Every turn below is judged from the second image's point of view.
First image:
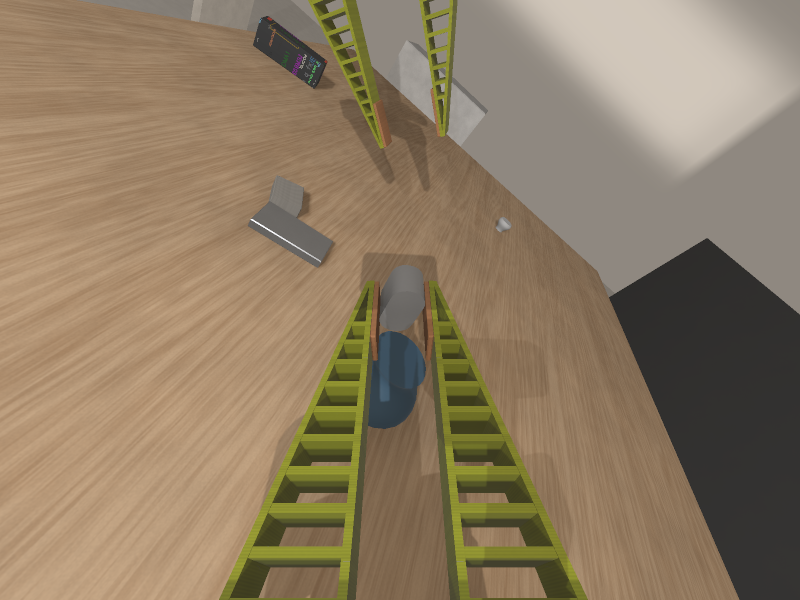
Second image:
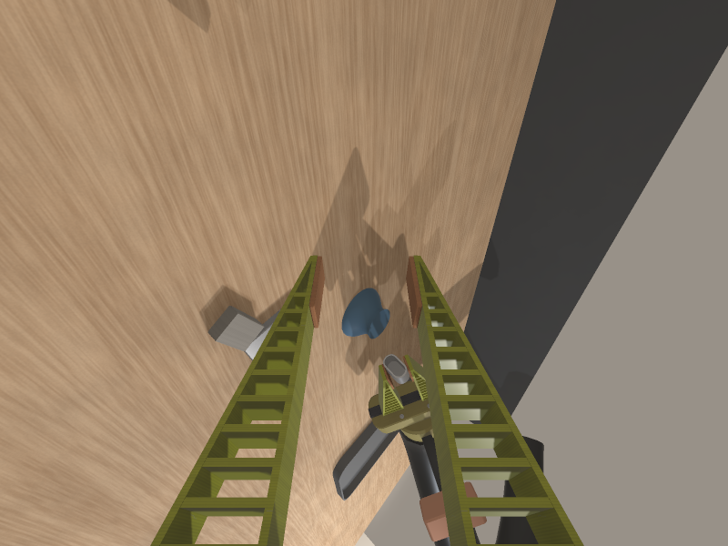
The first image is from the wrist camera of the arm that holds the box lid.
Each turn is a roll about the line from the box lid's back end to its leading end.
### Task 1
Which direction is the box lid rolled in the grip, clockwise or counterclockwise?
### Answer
counterclockwise
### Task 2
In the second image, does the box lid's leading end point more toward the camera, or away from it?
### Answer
toward
